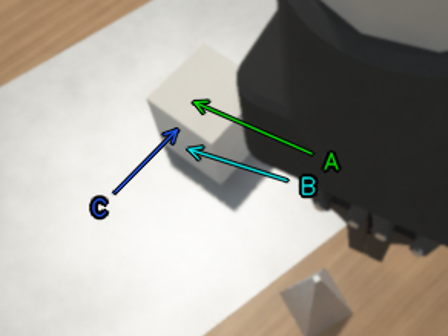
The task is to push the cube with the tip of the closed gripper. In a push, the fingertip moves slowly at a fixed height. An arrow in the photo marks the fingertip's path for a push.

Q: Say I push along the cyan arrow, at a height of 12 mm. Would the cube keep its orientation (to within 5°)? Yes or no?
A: No
